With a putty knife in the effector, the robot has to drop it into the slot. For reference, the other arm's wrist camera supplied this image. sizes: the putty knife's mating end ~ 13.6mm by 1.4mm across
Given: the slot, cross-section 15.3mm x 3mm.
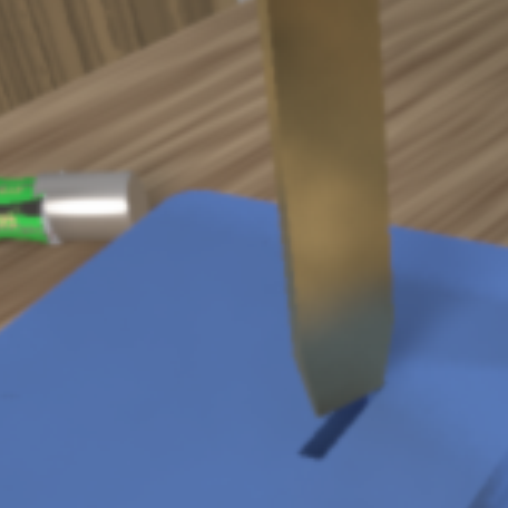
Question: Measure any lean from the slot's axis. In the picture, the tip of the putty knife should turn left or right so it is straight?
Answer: right

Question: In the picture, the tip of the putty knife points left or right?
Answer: left

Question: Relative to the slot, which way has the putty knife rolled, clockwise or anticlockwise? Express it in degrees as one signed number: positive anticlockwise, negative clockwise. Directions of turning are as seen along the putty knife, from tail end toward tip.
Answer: -17

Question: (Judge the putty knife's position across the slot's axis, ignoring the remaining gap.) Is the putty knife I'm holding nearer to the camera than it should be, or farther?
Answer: It's farther than it should be.

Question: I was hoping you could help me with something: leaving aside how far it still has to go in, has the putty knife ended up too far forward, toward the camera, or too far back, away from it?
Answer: back

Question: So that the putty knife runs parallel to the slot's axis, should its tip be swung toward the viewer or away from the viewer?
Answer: Away

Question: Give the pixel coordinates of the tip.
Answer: (349, 401)

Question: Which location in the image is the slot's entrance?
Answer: (343, 417)

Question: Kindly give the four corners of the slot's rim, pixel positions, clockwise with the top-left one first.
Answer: (363, 377), (386, 382), (321, 460), (296, 454)

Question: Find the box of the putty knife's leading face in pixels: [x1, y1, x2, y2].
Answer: [315, 384, 383, 418]

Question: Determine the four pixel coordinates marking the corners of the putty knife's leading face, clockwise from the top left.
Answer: (315, 416), (378, 384), (383, 386), (319, 418)

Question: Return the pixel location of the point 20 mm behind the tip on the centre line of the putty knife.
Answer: (337, 232)

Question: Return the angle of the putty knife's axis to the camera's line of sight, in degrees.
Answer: 60

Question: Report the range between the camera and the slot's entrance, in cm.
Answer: 15.2 cm

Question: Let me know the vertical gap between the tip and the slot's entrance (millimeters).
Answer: 0.7

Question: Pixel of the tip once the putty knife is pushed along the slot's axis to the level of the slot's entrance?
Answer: (350, 406)

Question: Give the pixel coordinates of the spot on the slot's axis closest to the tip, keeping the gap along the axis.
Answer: (342, 412)
